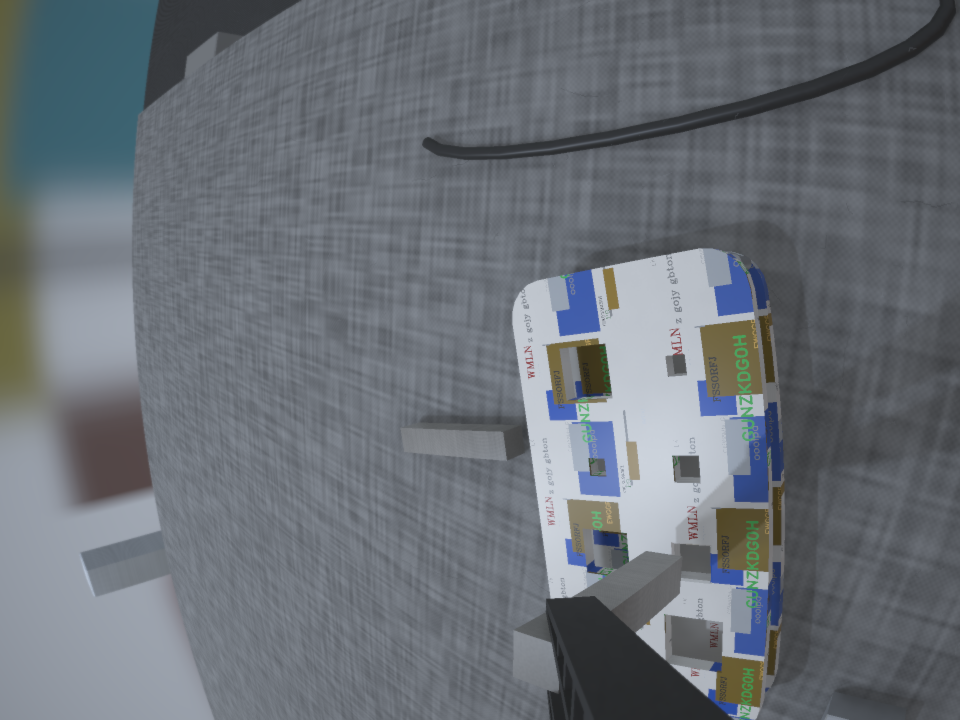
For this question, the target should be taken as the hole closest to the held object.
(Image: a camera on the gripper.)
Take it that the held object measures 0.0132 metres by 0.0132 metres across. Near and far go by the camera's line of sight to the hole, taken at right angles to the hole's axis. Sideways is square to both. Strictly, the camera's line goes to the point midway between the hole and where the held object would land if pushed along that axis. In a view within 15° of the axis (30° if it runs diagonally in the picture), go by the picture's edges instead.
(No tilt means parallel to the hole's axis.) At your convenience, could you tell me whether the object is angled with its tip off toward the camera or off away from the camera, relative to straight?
Away
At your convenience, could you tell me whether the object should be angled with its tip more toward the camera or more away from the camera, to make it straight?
Toward
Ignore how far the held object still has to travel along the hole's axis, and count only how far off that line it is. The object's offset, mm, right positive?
-5.6 mm
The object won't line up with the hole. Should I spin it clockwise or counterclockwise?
Spin it 3° counterclockwise.
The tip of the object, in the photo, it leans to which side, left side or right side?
right
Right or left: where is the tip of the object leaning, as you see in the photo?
right
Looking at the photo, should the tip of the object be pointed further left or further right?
It should be pointed further left.
